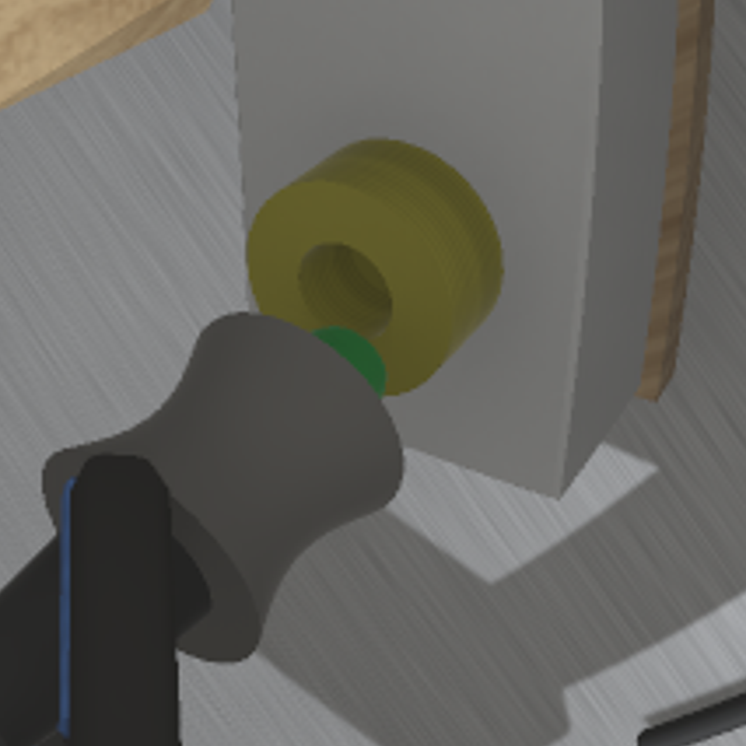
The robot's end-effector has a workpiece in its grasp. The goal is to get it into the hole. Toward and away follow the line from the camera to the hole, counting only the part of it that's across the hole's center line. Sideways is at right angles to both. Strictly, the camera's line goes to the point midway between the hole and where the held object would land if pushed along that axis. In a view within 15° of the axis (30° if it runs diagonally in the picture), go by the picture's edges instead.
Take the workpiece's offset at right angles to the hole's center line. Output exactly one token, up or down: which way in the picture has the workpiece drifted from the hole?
down
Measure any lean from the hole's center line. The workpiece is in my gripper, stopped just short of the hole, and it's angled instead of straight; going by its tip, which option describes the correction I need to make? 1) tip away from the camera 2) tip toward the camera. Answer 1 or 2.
1
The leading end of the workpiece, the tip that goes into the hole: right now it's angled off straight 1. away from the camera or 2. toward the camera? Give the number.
2
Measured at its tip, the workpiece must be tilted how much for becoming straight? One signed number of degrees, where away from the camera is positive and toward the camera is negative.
+5°
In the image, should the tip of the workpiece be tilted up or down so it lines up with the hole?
down
